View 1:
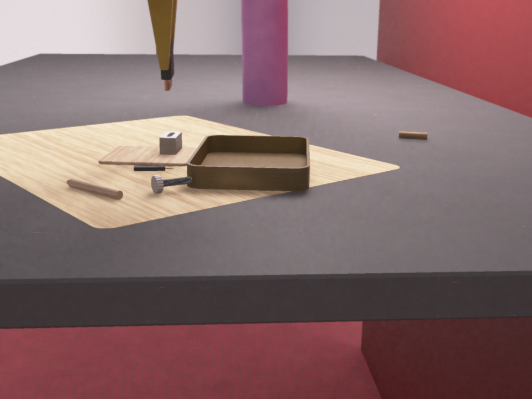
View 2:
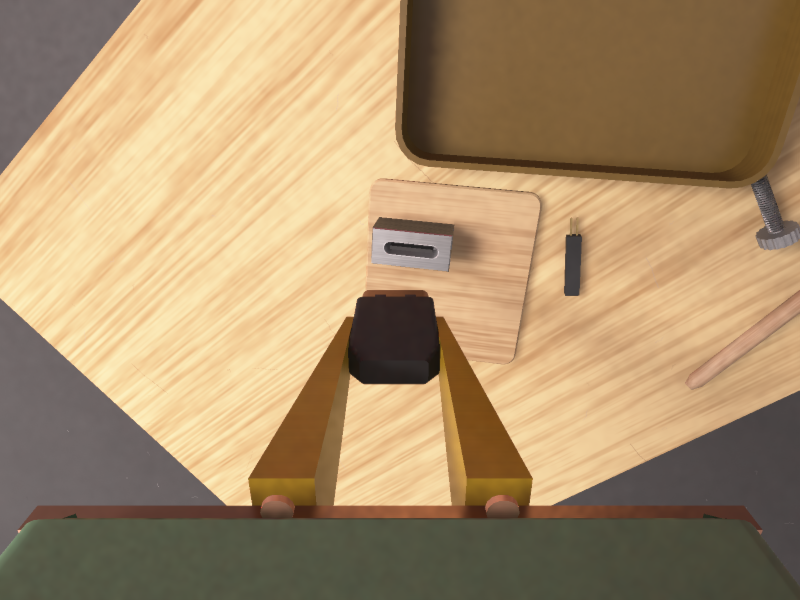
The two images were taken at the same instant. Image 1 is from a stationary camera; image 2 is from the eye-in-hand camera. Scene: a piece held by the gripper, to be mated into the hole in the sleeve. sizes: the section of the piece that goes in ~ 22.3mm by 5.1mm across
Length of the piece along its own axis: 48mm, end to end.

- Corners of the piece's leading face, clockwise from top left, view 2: (362, 289), (428, 289), (427, 303), (363, 303)
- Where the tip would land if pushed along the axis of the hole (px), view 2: (410, 252)
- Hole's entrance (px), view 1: (170, 134)
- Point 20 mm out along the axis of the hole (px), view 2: (404, 266)
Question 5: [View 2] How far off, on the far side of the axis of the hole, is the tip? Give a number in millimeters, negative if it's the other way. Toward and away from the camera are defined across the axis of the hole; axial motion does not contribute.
+1.2
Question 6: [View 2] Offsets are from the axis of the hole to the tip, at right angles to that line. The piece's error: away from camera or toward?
Away from the camera.
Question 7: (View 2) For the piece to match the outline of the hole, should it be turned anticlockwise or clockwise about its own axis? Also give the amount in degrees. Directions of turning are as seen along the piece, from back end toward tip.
Clockwise, 4°
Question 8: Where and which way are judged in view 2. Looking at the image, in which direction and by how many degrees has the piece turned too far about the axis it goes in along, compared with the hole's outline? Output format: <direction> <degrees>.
counterclockwise 4
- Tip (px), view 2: (395, 296)
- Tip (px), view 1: (168, 87)
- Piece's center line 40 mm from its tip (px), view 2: (394, 356)
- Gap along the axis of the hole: 45.4 mm
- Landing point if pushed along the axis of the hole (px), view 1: (169, 134)
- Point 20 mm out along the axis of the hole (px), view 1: (170, 114)
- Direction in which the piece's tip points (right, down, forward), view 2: [0.00, -0.41, 0.91]
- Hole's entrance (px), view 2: (410, 250)
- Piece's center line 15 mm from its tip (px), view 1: (167, 72)
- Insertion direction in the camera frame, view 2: [0.13, -0.40, 0.90]
